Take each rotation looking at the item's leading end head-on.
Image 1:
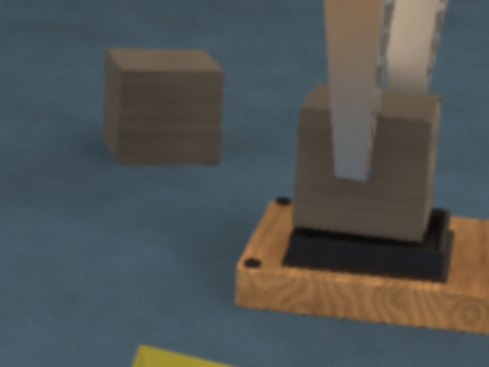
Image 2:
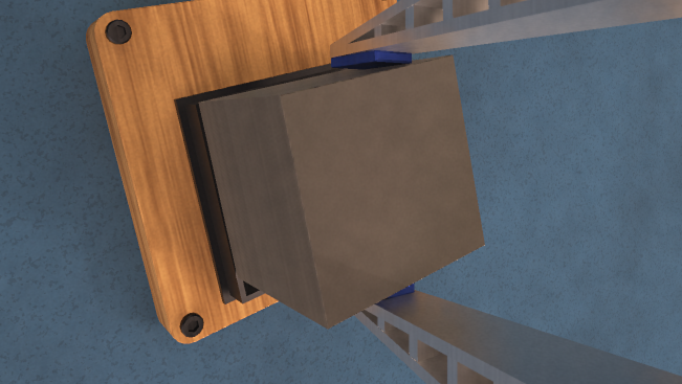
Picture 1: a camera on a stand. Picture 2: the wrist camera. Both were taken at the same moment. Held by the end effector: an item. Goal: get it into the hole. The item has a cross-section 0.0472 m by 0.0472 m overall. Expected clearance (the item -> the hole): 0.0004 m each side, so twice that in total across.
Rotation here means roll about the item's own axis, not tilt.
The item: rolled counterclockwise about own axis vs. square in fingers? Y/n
No

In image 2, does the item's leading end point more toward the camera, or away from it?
Away

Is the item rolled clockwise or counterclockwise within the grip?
Clockwise
